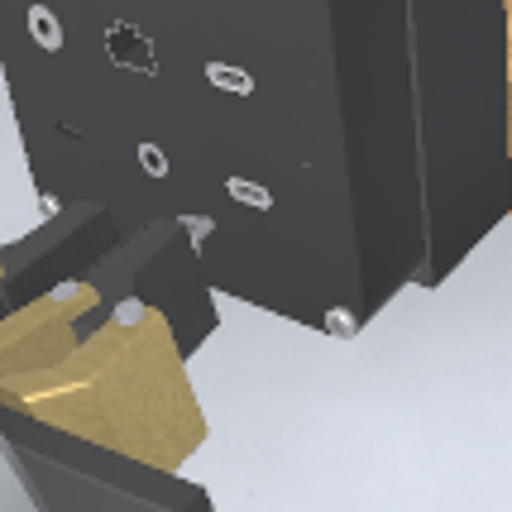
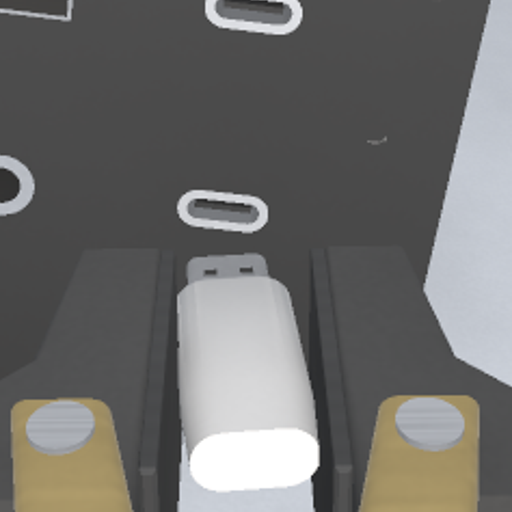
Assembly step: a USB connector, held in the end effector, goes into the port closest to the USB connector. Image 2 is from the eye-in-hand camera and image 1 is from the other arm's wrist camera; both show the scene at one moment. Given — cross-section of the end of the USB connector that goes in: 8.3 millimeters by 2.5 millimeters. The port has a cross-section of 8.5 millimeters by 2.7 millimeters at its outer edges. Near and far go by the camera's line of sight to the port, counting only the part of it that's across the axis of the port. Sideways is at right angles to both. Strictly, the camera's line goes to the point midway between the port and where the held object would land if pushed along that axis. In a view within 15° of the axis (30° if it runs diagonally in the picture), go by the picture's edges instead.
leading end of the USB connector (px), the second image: [226, 264]
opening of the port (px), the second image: [223, 211]
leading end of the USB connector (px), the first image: [197, 221]
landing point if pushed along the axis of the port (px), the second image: [226, 192]
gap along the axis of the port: 15 mm
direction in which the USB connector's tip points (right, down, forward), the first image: [0.45, -0.51, 0.73]

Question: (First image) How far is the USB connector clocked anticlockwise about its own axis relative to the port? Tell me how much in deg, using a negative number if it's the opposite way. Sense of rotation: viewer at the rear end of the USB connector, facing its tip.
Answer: 8.5

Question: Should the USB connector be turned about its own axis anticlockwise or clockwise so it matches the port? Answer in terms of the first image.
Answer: clockwise
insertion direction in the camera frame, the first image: [0.51, -0.53, 0.68]
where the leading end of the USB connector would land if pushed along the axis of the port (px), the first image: [247, 181]
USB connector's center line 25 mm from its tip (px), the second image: [250, 426]
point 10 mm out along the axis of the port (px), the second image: [222, 259]

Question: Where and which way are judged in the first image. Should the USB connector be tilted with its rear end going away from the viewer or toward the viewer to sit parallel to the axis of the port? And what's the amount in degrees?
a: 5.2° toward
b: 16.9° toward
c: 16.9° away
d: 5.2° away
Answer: d

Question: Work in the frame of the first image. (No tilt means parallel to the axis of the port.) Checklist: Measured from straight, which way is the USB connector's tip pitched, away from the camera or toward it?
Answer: The tip is pitched 5.2° away from the camera.

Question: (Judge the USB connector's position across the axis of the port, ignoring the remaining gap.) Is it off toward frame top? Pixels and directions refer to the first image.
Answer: Yes

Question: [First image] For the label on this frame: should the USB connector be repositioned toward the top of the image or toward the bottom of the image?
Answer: Bottom
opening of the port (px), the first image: [248, 192]

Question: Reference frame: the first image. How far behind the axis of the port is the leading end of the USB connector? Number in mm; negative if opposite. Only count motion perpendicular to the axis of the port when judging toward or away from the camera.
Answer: -2

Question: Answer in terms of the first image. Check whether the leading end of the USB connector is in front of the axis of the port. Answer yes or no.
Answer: yes
